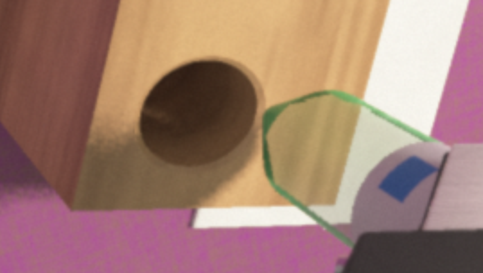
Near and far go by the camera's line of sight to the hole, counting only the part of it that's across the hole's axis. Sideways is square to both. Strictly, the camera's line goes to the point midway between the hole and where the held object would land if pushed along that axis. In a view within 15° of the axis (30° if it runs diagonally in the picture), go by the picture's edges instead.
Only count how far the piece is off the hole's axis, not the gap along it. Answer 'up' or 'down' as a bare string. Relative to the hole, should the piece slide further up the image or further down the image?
down
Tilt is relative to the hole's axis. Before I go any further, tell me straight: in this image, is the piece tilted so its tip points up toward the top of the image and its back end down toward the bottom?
No
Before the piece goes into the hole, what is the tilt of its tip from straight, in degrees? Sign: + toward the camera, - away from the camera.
-4°
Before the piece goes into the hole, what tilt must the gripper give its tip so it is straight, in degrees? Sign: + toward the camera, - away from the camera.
+4°
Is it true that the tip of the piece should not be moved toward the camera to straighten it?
No
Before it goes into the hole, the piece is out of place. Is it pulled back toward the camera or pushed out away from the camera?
Pushed out
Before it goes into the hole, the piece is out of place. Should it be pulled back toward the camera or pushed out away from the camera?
Pulled back
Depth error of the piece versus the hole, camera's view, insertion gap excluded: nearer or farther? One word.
farther
